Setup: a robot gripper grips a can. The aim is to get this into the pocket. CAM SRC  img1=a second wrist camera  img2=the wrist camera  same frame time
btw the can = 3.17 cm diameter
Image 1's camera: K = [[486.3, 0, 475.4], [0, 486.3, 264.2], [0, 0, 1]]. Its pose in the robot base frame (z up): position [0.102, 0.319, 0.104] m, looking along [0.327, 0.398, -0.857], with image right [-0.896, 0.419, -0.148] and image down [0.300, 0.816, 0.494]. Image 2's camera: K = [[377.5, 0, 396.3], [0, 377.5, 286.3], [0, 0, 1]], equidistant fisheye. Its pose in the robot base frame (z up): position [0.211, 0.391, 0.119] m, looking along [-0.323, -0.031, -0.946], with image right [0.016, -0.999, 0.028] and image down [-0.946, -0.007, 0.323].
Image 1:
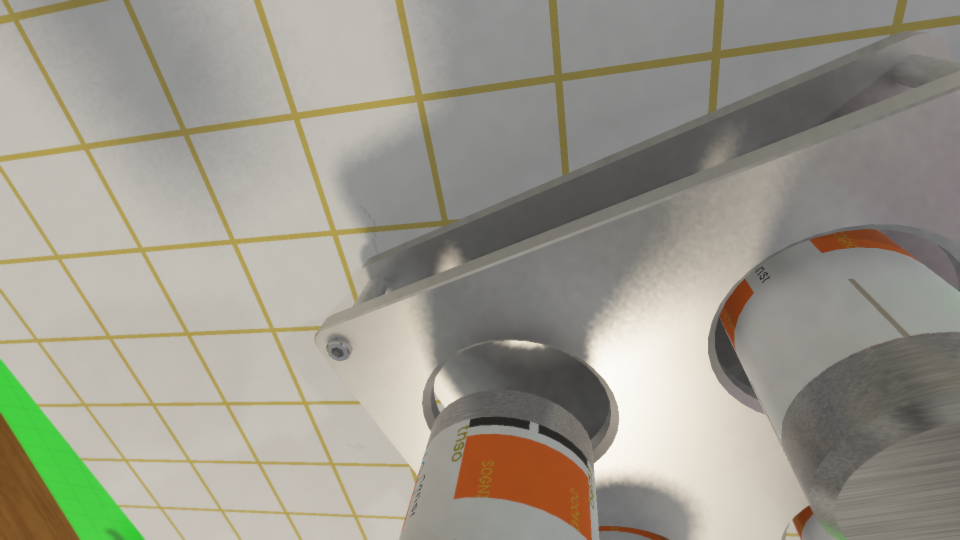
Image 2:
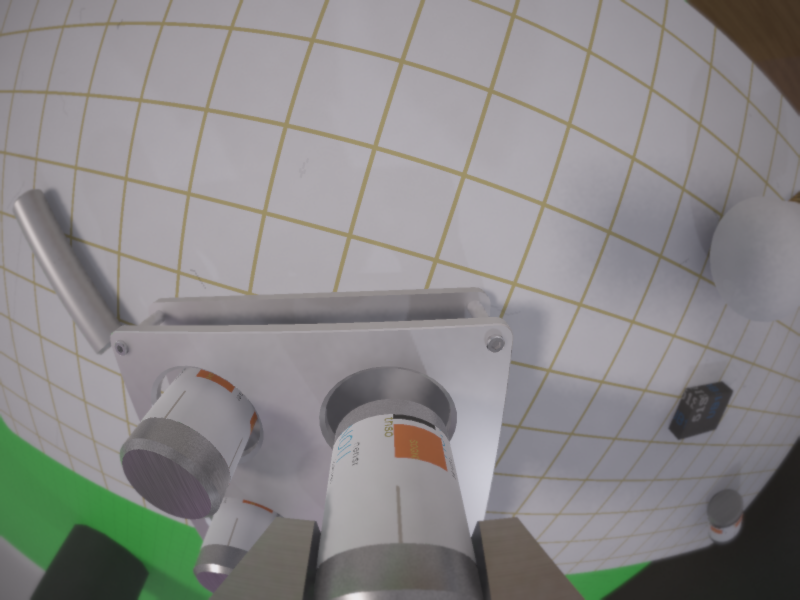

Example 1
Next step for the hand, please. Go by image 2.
It's lined up and straight, so guide it straight in.
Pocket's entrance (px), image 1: [517, 417]
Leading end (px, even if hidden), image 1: [510, 442]
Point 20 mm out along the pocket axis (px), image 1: [509, 503]
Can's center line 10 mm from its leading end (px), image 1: [505, 486]
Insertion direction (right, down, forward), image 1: [0.15, -0.49, 0.86]
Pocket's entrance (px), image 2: [388, 424]
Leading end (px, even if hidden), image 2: [391, 439]
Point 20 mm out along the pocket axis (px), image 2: [388, 472]
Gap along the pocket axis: 7 mm
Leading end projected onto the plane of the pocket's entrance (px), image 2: [391, 423]
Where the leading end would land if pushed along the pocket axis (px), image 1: [513, 414]

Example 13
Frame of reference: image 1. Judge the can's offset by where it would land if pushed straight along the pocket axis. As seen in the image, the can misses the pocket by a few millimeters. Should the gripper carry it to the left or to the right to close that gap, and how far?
To the right, 1 mm

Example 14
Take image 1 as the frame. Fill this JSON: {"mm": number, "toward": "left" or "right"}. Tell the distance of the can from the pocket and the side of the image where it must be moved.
{"mm": 1, "toward": "right"}
